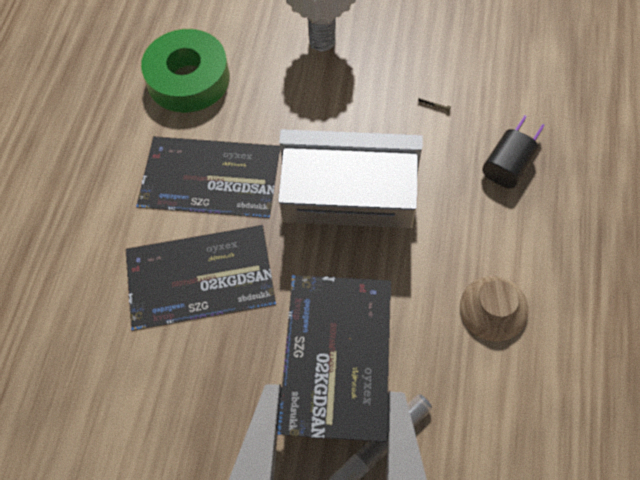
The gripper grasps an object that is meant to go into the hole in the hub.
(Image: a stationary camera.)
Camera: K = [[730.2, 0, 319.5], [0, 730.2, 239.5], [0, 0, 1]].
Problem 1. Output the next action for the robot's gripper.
It's lined up and straight, so guide it straight in.
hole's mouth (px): [345, 212]
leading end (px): [341, 278]
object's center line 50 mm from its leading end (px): [336, 367]
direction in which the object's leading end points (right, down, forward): [0.07, -0.89, 0.44]
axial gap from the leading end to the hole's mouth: 41 mm
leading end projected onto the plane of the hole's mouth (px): [345, 212]
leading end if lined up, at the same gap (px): [342, 278]
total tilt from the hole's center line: 0.2°
